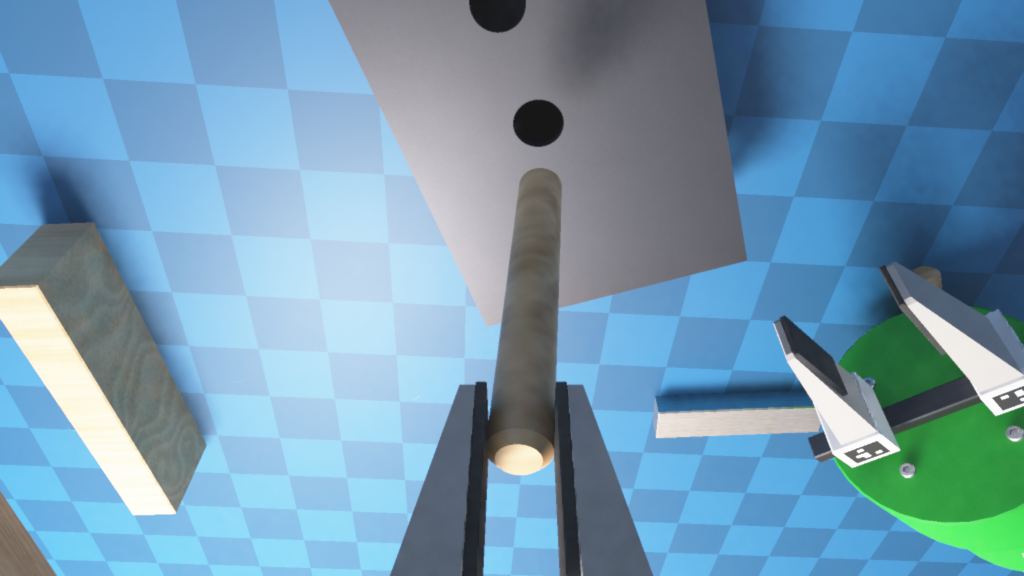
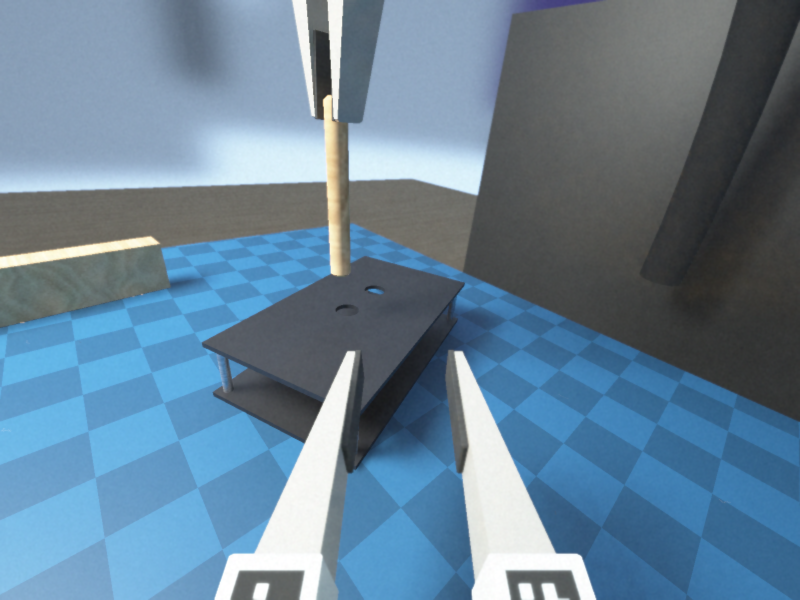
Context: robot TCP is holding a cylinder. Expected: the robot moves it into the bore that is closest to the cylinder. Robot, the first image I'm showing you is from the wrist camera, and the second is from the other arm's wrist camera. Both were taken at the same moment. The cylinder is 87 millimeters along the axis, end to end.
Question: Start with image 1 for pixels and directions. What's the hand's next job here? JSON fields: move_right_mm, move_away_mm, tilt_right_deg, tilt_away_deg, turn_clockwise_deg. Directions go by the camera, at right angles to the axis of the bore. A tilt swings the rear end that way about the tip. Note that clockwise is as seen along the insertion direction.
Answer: {"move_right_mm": 0.2, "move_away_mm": -5.1, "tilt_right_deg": 4, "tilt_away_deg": 0, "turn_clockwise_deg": 0}
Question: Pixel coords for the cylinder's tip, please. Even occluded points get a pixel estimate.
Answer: x=540, y=183
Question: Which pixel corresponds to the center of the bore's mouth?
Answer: x=538, y=123
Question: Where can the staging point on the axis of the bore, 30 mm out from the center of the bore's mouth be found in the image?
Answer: x=540, y=176
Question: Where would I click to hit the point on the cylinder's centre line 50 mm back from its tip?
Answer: x=530, y=309
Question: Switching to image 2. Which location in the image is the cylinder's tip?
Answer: x=341, y=274
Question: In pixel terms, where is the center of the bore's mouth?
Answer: x=347, y=310
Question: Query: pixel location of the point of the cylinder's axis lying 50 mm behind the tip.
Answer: x=338, y=181
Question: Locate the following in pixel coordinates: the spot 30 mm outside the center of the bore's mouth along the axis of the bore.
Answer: x=348, y=264
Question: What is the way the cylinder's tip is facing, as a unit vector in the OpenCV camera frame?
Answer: [-0.05, 0.90, 0.43]
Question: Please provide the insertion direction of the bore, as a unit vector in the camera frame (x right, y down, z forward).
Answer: [-0.10, 0.88, 0.47]
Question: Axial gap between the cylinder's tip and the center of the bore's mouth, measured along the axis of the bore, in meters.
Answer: 0.0247 m
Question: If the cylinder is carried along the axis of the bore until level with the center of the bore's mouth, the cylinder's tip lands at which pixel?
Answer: x=340, y=312
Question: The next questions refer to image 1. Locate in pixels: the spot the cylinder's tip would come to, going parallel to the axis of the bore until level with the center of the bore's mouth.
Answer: x=538, y=140
